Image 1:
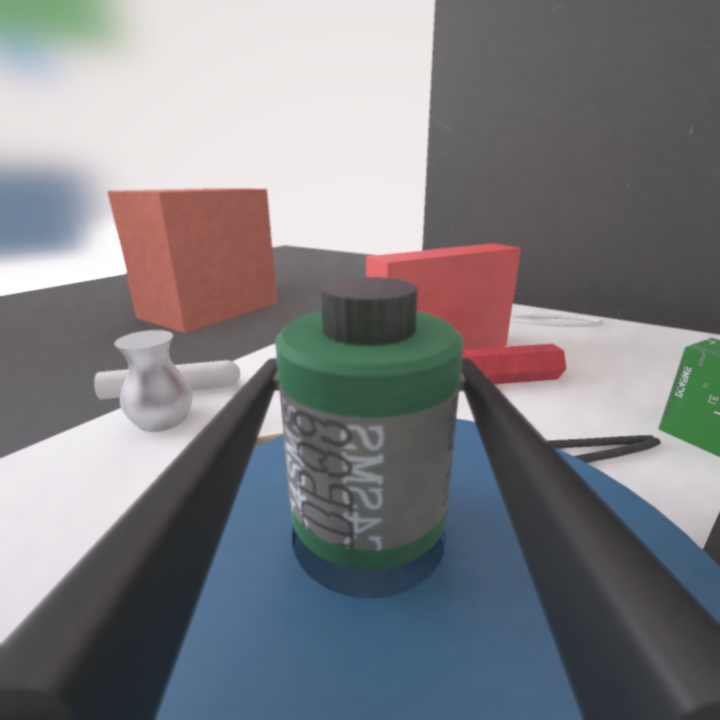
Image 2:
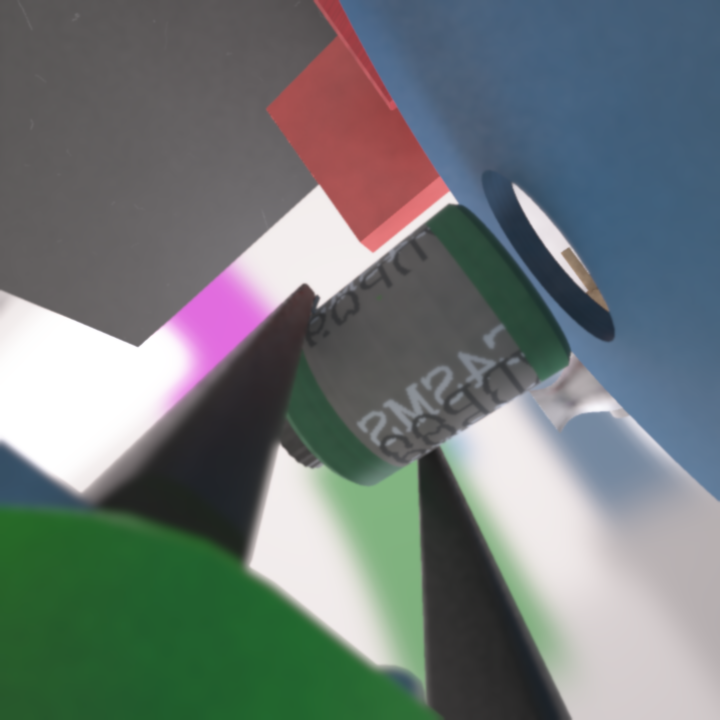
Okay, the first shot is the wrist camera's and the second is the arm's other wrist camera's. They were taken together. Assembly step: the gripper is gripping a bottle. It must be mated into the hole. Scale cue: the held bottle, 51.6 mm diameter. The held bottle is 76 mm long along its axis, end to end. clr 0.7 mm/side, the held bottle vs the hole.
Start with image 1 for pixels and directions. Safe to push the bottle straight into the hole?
Yes. It's lined up and straight, so guide it straight in.
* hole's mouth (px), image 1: (368,528)
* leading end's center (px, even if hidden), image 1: (368,508)
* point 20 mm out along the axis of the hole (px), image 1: (368,482)
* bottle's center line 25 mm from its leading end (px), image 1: (368,446)
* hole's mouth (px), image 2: (542,258)
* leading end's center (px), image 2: (512,280)
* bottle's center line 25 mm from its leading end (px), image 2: (433,335)
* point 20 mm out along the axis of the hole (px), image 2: (476,305)
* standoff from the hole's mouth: 9 mm
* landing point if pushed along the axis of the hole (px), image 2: (543,258)
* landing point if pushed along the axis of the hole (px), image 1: (368,528)
